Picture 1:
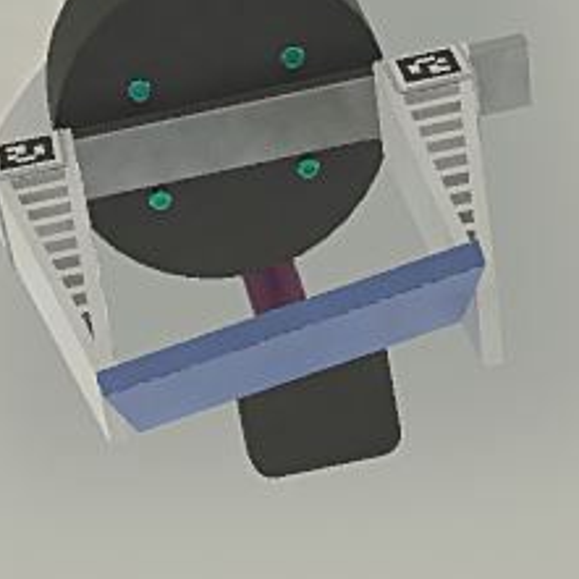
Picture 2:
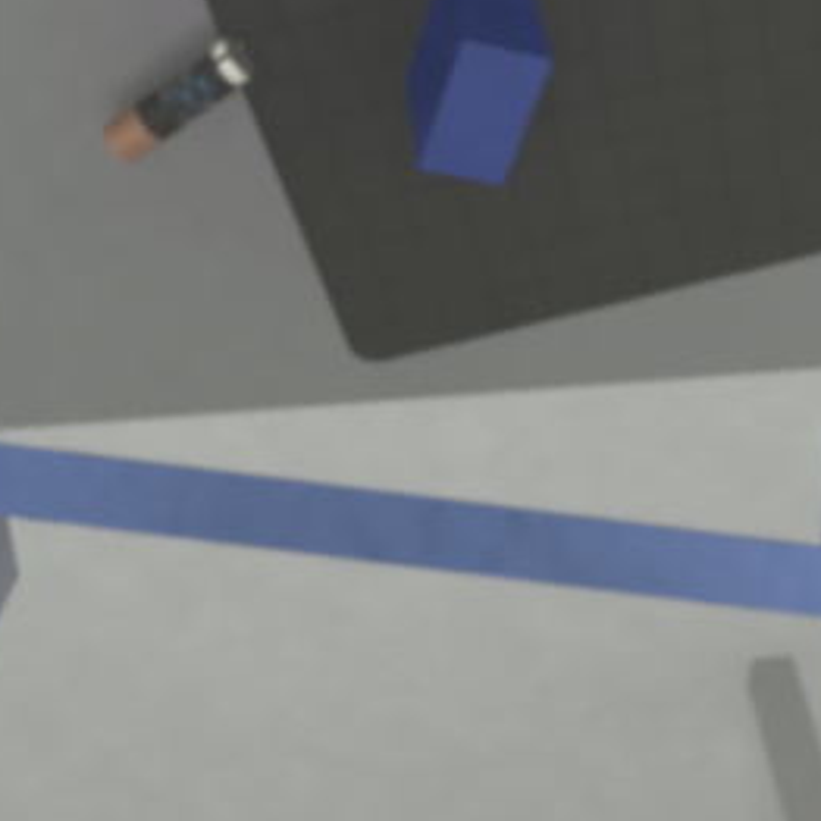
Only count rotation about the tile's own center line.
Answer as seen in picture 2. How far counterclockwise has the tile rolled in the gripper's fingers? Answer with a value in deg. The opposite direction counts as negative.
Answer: -6.9

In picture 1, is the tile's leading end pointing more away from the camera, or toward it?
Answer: toward

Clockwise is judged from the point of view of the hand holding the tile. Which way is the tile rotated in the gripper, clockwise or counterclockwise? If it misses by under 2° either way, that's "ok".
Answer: clockwise
